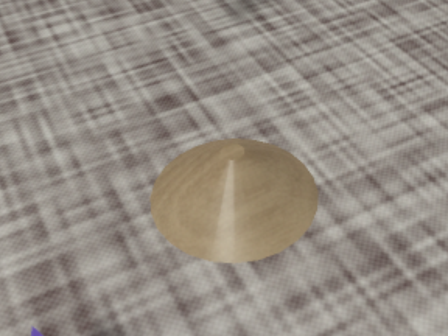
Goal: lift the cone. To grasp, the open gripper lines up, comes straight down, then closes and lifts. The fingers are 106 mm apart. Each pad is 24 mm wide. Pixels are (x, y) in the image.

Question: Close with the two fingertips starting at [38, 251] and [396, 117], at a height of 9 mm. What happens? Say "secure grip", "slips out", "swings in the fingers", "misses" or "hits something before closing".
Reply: slips out
